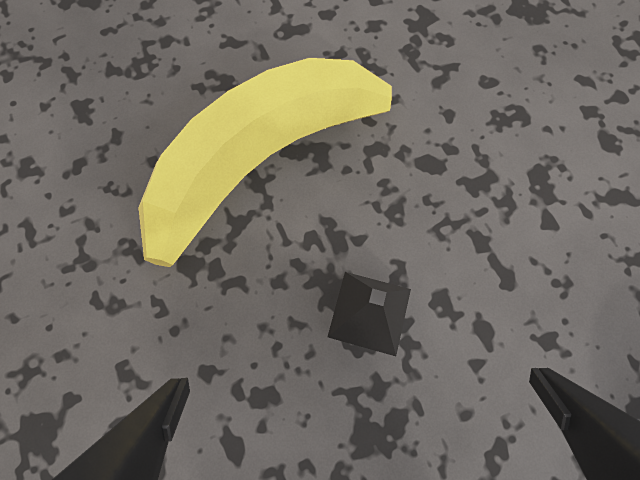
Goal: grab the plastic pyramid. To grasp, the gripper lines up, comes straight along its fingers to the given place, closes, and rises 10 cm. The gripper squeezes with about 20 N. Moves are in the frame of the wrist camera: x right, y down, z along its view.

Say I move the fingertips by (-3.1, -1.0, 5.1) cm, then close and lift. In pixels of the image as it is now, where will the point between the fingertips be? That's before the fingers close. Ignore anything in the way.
(265, 314)

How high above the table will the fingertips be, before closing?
1.5 cm

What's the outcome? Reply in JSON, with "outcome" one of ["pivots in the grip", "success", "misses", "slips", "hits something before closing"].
{"outcome": "hits something before closing"}
